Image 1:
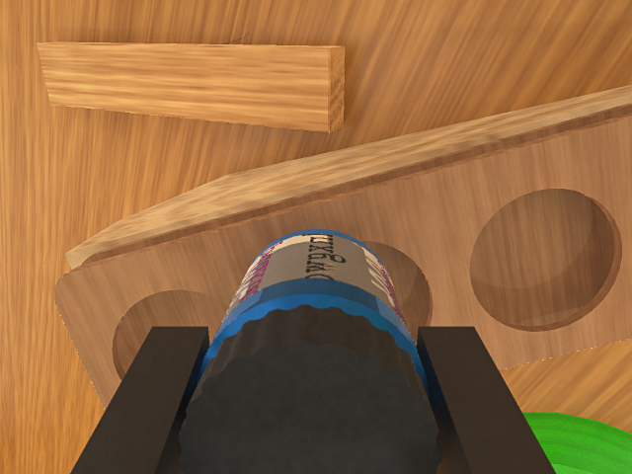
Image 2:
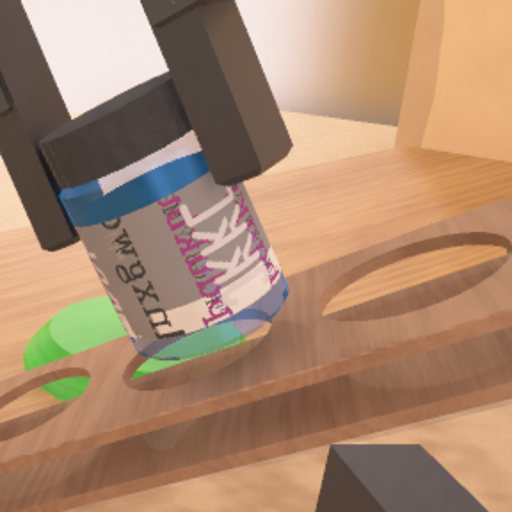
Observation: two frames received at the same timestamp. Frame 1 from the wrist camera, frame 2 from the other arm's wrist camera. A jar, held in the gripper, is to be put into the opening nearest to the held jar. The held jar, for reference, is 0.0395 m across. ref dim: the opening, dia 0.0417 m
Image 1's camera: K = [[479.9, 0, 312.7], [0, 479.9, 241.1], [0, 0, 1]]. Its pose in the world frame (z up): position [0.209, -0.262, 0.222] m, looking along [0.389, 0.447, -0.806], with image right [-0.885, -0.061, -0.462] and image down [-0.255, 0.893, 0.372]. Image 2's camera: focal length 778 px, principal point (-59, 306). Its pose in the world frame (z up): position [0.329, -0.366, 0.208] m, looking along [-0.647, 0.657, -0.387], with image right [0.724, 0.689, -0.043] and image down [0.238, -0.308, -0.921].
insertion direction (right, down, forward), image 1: [0.00, -0.28, 0.96]
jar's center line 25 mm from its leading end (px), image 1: (315, 345)
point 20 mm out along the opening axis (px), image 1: (367, 345)
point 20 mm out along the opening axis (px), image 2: (161, 283)

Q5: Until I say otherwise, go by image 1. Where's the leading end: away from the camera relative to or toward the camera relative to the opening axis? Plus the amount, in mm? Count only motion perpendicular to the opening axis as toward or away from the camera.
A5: 8.8 mm toward

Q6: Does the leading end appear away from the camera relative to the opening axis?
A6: no
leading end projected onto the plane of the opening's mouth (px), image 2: (226, 352)
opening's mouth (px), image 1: (359, 311)
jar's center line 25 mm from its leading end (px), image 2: (170, 234)

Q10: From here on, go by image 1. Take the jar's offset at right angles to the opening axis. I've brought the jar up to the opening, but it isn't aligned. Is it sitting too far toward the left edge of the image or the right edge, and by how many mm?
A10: The left edge, 10.9 mm

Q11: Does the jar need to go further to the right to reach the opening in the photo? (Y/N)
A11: Y
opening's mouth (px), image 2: (194, 348)
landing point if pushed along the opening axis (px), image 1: (317, 287)
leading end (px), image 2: (211, 322)
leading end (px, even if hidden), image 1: (317, 300)

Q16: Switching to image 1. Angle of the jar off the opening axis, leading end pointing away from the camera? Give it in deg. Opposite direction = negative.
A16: +1

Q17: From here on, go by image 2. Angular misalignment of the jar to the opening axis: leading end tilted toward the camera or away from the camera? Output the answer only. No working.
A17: away
